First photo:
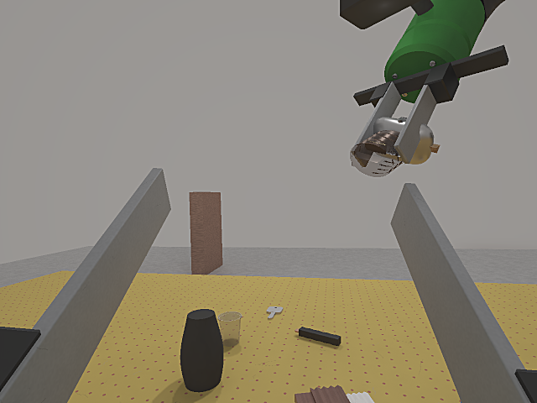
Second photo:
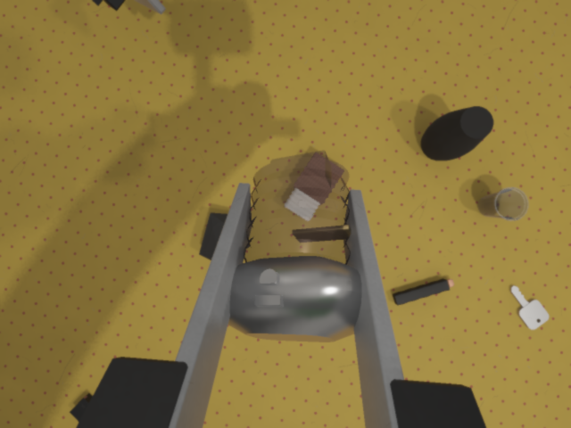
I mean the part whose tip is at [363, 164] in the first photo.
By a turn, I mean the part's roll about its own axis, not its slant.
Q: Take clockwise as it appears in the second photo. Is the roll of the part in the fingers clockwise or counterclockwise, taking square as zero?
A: Counterclockwise

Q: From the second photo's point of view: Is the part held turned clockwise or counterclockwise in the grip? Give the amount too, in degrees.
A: 21° counterclockwise

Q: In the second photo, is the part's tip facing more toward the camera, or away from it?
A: Away

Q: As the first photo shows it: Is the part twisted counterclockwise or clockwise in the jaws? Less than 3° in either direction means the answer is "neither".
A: Clockwise

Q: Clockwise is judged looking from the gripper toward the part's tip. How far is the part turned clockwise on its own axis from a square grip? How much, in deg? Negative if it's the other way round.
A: -21
